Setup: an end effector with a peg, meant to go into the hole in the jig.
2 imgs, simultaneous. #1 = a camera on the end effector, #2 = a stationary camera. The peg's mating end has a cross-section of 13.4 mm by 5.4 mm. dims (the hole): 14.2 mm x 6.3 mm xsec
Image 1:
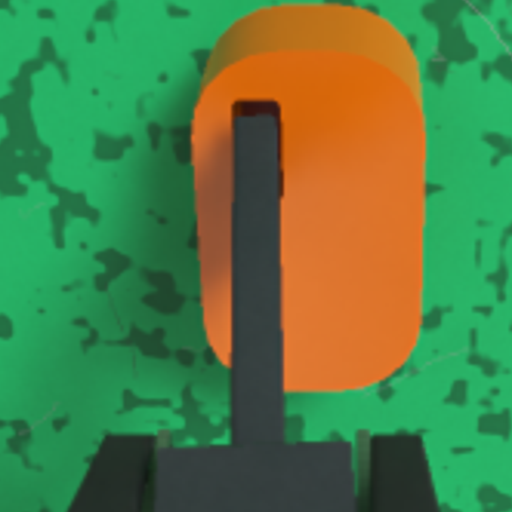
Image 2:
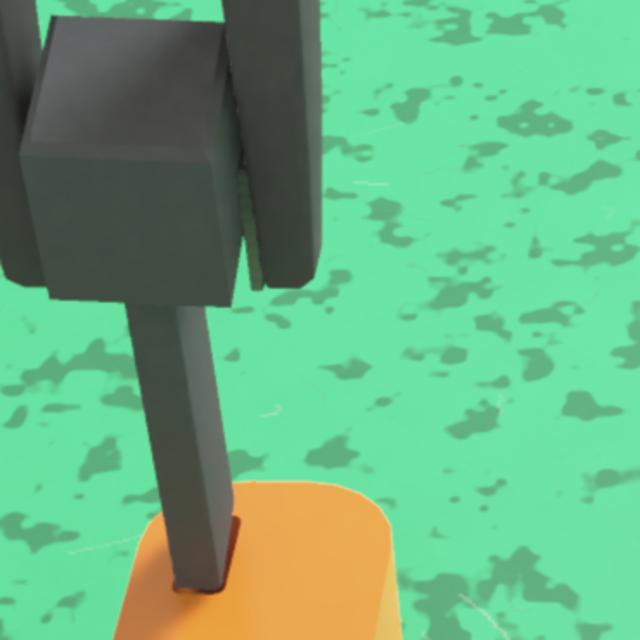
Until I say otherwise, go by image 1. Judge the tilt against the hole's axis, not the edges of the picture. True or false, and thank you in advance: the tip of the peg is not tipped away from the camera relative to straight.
True
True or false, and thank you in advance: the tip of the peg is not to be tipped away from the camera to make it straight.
False
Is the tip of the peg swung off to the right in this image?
No.
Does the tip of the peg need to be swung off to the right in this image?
Yes.
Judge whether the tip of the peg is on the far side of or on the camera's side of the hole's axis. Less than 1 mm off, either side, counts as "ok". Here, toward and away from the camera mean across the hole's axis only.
ok
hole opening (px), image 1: [257, 151]
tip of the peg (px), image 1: [256, 158]
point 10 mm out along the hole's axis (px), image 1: [252, 184]
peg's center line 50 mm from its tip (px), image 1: [259, 461]
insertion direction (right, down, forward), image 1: [0.00, -0.53, 0.85]
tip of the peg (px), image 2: [205, 540]
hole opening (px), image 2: [207, 554]
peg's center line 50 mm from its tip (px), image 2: [159, 267]
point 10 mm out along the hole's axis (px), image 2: [197, 486]
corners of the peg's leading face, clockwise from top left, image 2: [190, 492], [235, 494], [220, 590], [173, 587]
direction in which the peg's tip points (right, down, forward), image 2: [0.02, 0.64, 0.77]
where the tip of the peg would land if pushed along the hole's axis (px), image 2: [207, 554]
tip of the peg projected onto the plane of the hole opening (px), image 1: [257, 151]
